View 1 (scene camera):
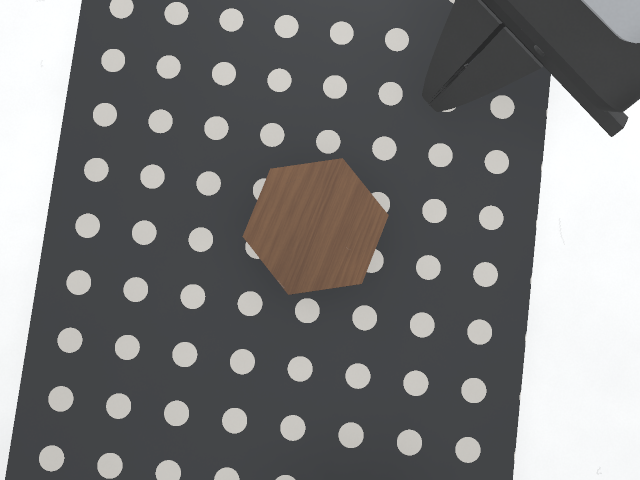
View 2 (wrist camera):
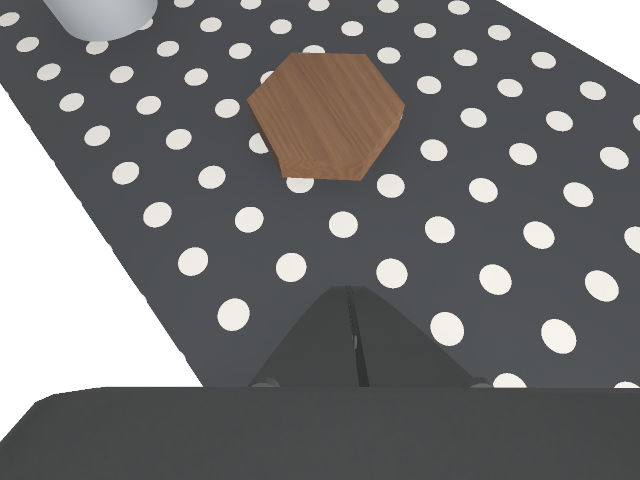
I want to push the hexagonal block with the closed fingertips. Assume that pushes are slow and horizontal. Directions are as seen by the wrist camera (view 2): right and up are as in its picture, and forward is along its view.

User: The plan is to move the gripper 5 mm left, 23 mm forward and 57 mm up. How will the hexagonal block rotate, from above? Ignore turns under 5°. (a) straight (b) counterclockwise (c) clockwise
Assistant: a

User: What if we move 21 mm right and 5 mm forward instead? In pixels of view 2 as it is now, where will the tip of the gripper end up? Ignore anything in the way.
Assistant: (408, 288)

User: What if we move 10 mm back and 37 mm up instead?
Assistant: (350, 170)

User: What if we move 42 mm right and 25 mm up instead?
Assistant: (476, 214)

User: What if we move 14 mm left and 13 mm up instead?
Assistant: (304, 250)
